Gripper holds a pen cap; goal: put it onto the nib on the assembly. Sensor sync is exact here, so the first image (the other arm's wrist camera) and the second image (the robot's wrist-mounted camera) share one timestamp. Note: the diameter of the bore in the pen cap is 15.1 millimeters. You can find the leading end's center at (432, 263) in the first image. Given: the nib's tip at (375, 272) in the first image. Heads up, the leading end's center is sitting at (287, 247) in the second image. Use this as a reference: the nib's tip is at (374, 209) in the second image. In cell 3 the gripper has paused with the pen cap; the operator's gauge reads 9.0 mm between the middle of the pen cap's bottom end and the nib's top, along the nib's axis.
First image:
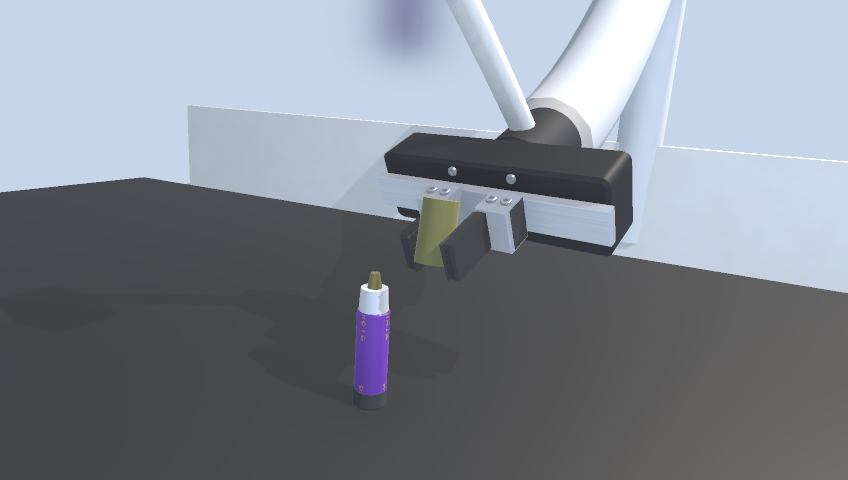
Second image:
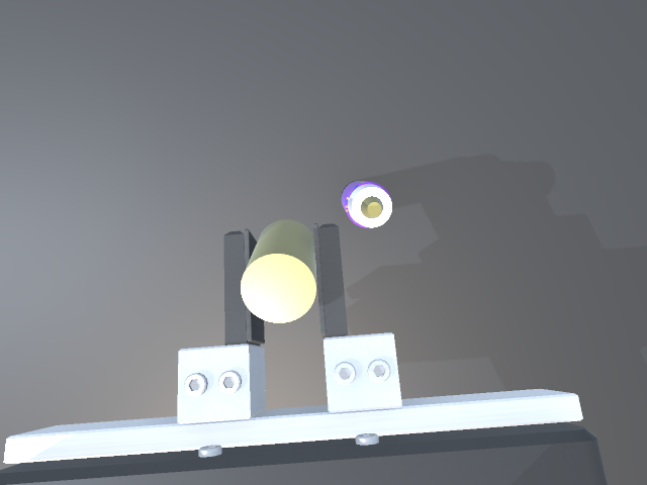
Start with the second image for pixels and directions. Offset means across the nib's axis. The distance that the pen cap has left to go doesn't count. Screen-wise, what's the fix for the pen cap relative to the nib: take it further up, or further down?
Take it further up on the screen.
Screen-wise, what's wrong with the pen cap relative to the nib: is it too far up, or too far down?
It's too far down on the screen.
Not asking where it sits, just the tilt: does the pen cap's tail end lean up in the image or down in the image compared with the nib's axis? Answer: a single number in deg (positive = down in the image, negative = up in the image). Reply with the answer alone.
9.0
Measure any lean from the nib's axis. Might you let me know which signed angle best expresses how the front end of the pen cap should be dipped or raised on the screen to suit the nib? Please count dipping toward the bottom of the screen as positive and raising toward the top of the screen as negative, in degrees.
+9.0°
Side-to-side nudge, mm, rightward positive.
26.2 mm
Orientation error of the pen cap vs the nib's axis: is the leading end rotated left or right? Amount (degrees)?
1.5° left
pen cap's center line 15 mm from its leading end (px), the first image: (436, 231)
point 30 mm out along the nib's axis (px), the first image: (378, 211)
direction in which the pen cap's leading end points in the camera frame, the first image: [-0.15, 0.98, 0.10]
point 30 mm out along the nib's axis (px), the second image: (387, 218)
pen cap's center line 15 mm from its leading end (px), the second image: (283, 265)
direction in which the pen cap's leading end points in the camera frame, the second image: [-0.02, -0.30, 0.95]
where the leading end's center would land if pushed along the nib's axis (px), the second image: (289, 242)
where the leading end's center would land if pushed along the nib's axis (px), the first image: (430, 282)
